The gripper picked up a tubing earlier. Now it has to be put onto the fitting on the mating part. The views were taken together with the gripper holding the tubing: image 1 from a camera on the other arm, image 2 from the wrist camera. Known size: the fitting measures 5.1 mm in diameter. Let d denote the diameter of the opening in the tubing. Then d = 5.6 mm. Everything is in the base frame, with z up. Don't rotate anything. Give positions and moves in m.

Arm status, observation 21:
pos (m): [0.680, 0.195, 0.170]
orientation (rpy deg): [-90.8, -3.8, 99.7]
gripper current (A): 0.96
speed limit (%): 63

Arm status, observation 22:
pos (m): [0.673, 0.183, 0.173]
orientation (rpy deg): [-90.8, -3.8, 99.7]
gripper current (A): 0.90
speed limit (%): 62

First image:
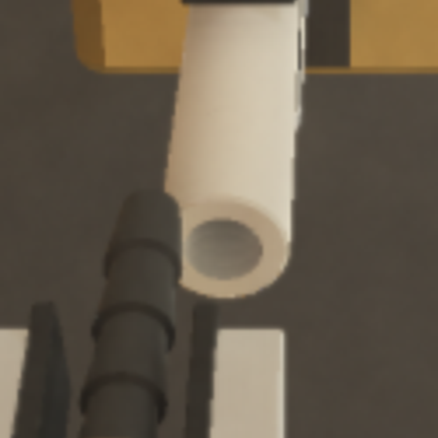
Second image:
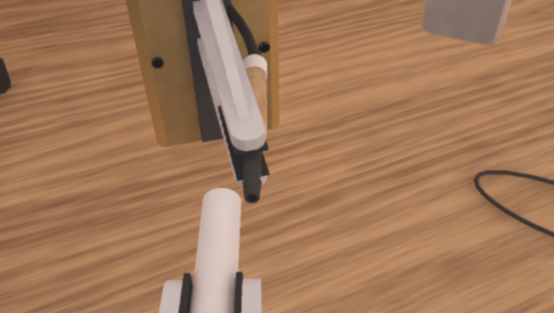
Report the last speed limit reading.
62%
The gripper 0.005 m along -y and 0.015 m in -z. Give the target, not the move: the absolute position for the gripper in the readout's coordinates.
[0.673, 0.178, 0.158]
